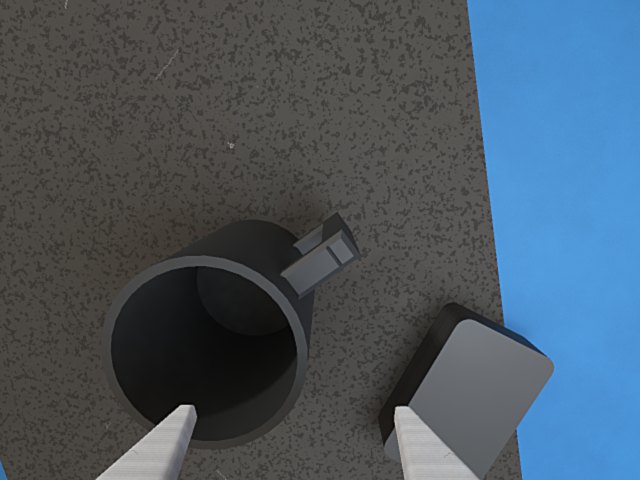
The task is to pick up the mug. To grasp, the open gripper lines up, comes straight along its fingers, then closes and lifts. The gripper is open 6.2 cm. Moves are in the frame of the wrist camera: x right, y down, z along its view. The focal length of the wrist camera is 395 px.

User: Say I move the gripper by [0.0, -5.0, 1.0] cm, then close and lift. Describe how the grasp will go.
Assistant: A finger hits the mug on the way in.

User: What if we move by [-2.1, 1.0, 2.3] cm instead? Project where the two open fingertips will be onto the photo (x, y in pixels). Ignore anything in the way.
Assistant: [159, 413] and [327, 414]

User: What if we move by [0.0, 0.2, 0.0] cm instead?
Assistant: [195, 416] and [394, 418]

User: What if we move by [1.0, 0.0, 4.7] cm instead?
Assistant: [253, 364] and [397, 364]

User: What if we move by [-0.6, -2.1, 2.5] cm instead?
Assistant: [200, 326] and [365, 326]
